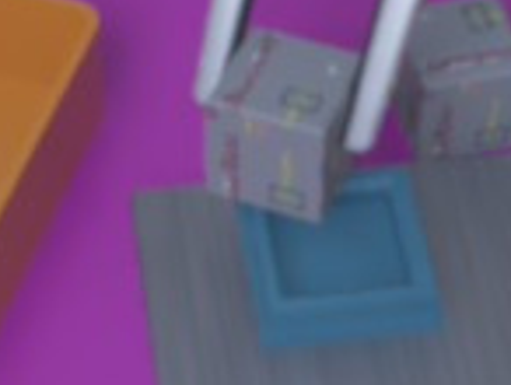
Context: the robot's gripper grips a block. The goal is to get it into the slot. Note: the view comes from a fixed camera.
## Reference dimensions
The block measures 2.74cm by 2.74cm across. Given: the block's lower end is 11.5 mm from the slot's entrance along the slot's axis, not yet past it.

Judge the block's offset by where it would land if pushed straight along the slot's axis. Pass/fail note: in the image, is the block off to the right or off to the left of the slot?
Off to the left
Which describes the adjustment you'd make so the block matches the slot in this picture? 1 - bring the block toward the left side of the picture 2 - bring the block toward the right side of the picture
2
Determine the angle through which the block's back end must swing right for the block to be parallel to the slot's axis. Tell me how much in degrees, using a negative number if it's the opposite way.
1
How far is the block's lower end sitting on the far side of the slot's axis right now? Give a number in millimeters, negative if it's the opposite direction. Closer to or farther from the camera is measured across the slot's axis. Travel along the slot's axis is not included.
9.1
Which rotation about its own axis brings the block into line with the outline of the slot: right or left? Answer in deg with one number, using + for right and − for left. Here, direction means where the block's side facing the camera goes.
30
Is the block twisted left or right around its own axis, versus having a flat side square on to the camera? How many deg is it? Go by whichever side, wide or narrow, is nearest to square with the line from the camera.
left, 20°
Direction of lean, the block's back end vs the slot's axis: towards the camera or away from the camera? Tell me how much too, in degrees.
away, 5°
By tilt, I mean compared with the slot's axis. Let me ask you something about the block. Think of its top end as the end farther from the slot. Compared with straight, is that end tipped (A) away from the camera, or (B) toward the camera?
A
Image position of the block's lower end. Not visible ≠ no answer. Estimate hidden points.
(284, 169)
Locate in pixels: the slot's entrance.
(339, 236)
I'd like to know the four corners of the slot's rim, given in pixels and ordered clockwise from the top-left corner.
(268, 195), (388, 183), (412, 278), (287, 291)
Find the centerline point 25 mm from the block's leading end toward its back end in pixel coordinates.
(286, 88)
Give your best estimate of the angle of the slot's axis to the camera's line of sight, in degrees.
39°
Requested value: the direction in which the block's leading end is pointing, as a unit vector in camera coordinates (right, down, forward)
[-0.03, 0.71, 0.71]
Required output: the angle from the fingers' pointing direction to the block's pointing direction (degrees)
37°
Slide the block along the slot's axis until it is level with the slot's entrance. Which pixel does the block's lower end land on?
(282, 202)
